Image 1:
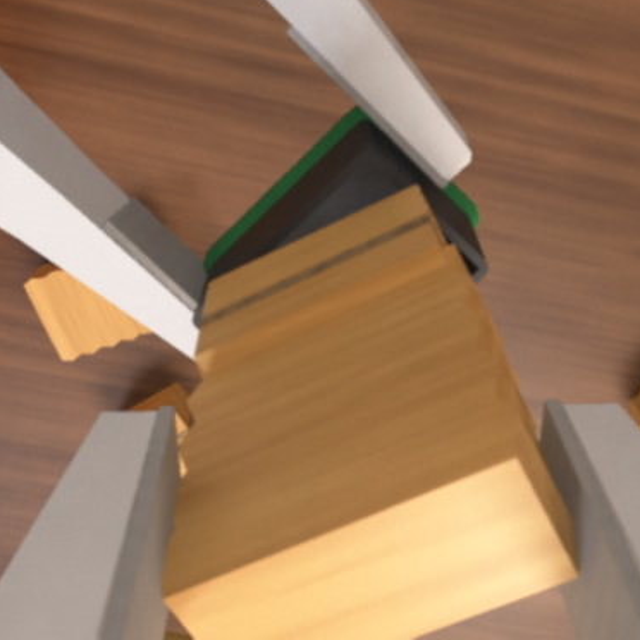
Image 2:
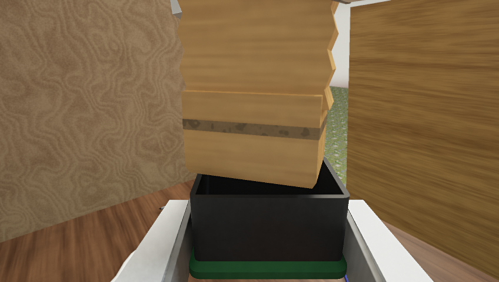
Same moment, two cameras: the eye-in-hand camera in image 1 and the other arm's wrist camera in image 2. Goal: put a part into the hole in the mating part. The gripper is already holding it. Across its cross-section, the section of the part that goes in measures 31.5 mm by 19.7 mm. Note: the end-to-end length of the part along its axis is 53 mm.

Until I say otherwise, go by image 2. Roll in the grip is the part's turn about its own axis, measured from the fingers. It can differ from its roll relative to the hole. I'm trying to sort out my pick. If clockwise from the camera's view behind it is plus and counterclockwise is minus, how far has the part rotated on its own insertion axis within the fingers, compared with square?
-27°
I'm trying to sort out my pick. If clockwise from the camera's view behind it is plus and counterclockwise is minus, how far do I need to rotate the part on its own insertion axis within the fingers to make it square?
27°
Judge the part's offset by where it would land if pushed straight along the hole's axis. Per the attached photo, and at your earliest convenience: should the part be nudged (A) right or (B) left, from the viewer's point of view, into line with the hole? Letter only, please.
A
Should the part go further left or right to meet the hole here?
right
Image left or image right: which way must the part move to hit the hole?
Image right
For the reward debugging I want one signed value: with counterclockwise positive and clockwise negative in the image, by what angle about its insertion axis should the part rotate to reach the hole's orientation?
19°
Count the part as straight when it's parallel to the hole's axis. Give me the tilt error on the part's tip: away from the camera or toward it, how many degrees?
Toward the camera, 4°
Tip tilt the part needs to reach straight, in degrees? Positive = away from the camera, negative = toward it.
+4°
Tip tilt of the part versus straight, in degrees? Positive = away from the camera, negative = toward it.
-4°
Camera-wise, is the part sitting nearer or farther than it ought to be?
nearer
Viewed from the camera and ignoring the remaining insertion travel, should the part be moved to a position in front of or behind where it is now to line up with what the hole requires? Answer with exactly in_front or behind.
behind
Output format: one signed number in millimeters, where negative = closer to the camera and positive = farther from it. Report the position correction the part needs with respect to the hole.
1
